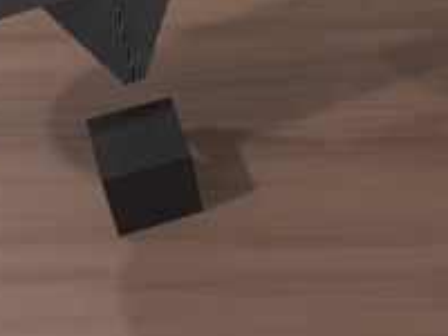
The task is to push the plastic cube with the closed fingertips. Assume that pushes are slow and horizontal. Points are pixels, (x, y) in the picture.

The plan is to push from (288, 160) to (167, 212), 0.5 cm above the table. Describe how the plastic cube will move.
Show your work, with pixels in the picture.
In the picture, it goes mostly left.
The center of mass is at (145, 166). Projected to the push's height, it's at (149, 182).
The push's line passes below the center of mass.
Pushing left, below the center of mass, turns it clockwise.
Answer: It slides, and turns clockwise by about 55° (seen from above).
